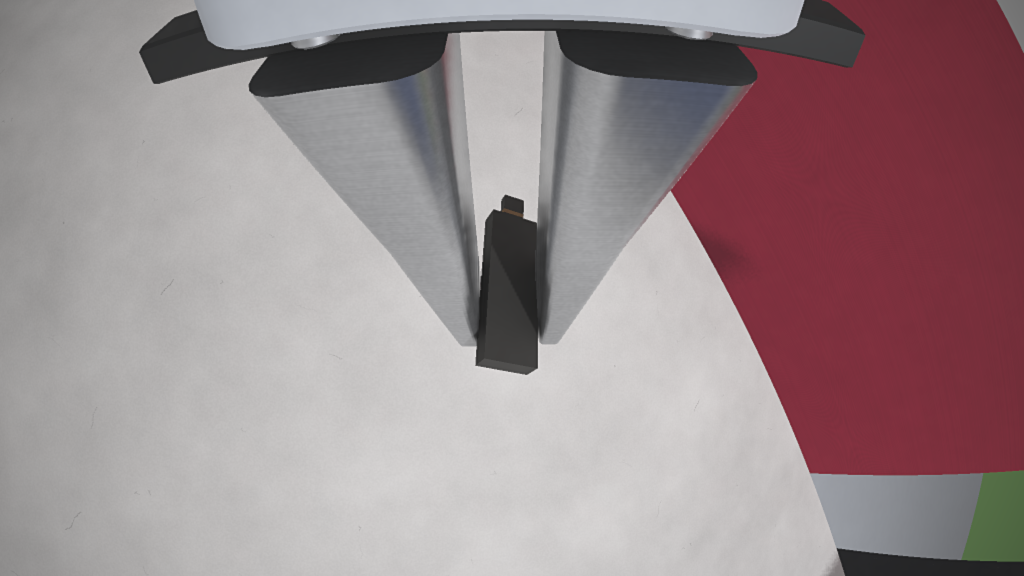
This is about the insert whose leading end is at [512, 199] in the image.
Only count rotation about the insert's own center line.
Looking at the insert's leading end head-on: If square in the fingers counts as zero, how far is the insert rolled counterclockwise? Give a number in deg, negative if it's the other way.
26
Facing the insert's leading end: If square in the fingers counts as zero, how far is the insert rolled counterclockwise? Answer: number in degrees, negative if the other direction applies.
26
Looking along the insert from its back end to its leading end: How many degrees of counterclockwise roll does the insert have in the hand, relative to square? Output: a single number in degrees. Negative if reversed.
-26
